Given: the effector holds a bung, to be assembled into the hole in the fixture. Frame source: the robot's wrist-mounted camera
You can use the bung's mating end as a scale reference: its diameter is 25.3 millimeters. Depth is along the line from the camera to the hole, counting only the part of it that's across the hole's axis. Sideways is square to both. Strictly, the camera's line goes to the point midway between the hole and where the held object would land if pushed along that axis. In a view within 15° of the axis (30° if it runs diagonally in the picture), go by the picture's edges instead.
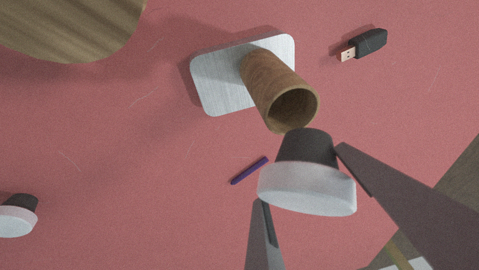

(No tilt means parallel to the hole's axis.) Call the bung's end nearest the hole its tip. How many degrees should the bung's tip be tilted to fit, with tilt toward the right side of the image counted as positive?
-34°
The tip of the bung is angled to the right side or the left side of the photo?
It is angled to the right side.
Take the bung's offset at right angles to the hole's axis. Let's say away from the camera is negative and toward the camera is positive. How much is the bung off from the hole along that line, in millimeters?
-2.6 mm
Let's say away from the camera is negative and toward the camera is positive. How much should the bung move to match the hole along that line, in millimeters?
+2.6 mm
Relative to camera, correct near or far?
Near
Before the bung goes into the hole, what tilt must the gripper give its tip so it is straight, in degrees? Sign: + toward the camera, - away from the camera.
-4°
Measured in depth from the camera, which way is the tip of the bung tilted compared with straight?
Toward the camera
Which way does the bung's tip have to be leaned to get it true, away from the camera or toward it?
Away
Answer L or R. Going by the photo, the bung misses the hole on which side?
L
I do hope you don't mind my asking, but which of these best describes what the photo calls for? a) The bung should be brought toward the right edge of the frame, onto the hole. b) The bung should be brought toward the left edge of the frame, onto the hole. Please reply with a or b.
a
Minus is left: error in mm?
-2.1 mm
